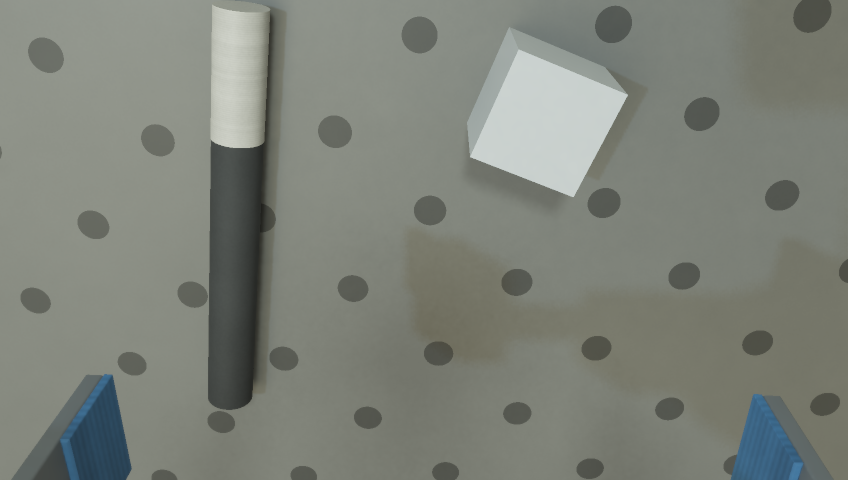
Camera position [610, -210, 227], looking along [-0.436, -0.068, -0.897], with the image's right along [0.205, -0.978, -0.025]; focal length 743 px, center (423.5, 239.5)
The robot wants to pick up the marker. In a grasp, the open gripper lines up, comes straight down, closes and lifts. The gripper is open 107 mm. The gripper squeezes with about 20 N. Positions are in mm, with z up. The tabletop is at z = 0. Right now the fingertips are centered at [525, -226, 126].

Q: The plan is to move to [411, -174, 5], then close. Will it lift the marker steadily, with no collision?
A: No

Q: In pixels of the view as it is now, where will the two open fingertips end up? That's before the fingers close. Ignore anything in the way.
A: [102, 417] and [381, 426]

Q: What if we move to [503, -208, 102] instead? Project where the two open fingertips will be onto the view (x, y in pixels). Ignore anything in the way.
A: [79, 410] and [580, 426]

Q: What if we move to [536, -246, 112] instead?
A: [262, 345] and [842, 363]

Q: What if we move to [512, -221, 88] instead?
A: [162, 349] and [635, 364]

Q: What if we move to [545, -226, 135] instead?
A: [104, 356] and [815, 378]

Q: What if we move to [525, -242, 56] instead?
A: [289, 256] and [702, 267]
